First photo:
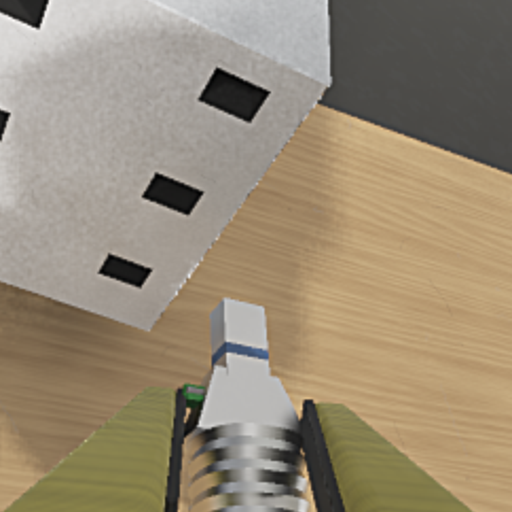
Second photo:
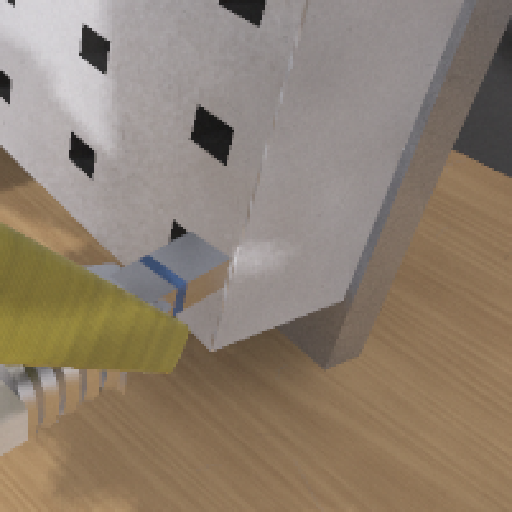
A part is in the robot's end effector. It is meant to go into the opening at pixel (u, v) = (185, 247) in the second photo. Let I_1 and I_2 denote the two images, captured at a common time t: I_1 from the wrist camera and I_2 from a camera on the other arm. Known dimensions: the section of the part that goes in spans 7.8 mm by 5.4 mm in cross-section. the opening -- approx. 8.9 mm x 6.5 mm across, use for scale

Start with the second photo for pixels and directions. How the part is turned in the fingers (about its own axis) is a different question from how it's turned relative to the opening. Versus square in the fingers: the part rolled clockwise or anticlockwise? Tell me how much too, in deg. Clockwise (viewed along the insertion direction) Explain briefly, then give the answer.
Across its tip, its midline runs from x=188, y=245 to x=228, y=272
Square in the fingers, that would run from x=188, y=253 to x=229, y=263
So it's rolled about 21° clockwise
Answer: Clockwise, 21°
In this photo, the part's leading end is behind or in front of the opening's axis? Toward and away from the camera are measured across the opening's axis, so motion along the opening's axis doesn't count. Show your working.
The second photo: tip at x=208, y=258, opening at x=185, y=247
The first photo: tip at x=236, y=309, opening at x=125, y=271
Let g be the gap along the axis, d the offset away from the second photo's camera, and s the offset downward in the second photo
s ≈ 2.8 mm
In the second photo it looks -2.5 mm out along the axis: 0.83 g + 0.56 d - 0.01 s = -2.5
In the first photo it looks 20.0 mm across the axis (right is positive): -0.84 d + 0.54 s = 20.0
Solving: g = 11.9 mm, d = -22.0 mm
Answer: In front
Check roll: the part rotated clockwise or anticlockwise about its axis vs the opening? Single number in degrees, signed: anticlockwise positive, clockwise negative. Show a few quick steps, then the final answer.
Across its tip, its midline runs from x=188, y=245 to x=228, y=272
Matched to the opening, that would run from x=188, y=245 to x=228, y=272
So it's rolled about 0°
Answer: 0
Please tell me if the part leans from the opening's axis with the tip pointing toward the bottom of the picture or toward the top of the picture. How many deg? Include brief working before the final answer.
Tip at x=208, y=258
30 mm back along its center line: x=47, y=348
If it were straight, that would be at x=30, y=321
The difference has a component of 30.7 px toward the bottom of the picture
At about 7.31 px/mm, that's 30.7 / 7.31 = 4.2 mm
Its rear end leans asin(4.2 / 30) = 8° that way, so its tip points toward the top of the picture
Answer: Up, 8°
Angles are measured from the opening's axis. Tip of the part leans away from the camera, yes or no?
Yes
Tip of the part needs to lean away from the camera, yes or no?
No
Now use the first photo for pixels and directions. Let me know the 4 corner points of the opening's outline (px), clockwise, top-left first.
x=108, y=253, x=153, y=269, x=140, y=288, x=97, y=273
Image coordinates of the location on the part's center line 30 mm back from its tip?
x=247, y=476
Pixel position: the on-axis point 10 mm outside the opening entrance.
x=117, y=313
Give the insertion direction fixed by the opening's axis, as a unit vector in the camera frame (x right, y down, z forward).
[0.08, -0.79, 0.60]
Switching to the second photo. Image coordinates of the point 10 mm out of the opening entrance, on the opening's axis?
x=137, y=264
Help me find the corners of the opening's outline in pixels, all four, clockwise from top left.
x=173, y=219, x=205, y=247, x=198, y=276, x=167, y=248
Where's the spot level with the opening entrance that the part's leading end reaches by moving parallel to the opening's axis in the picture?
x=273, y=235
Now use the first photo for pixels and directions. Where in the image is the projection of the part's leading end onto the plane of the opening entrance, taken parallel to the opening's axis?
x=240, y=257
